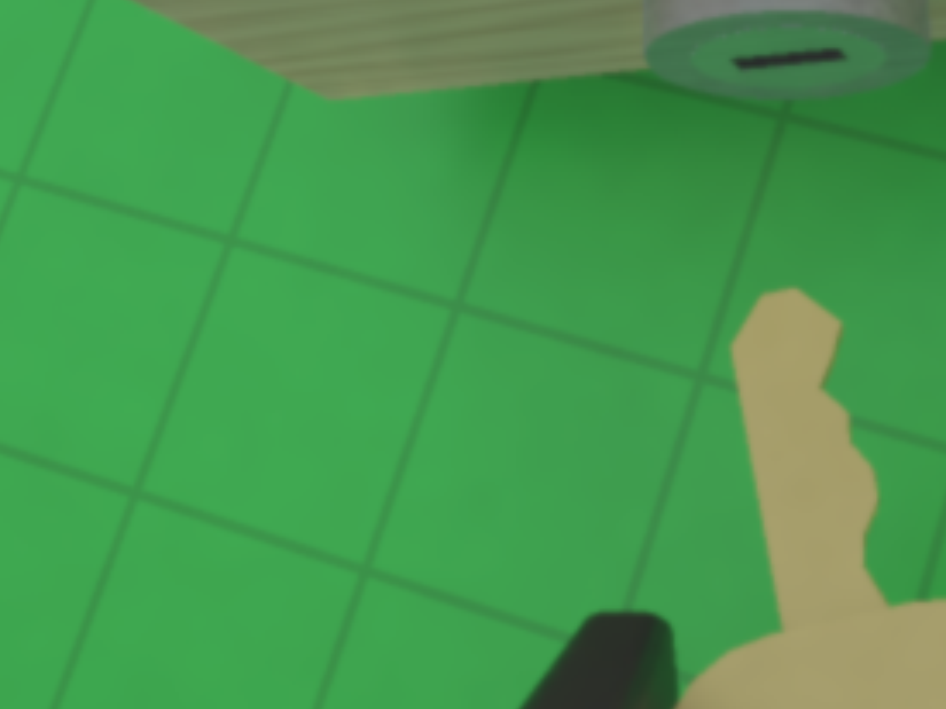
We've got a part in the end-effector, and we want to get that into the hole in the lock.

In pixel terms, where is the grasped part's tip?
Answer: [781, 295]
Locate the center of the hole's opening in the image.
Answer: [789, 58]
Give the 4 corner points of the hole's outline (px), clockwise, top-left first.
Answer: [728, 57], [839, 46], [849, 59], [740, 69]
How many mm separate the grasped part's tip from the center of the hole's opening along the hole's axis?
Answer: 17 mm
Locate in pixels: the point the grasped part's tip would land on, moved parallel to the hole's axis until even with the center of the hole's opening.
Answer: [776, 62]
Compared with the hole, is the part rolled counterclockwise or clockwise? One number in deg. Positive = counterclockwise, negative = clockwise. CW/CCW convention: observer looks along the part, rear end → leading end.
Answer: -10
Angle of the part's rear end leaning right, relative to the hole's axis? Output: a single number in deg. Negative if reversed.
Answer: 10
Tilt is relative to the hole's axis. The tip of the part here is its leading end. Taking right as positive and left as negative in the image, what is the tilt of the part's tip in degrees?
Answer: -10°
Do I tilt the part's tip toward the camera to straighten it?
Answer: Yes.
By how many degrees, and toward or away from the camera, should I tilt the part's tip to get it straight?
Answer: 3 degrees, toward the camera.
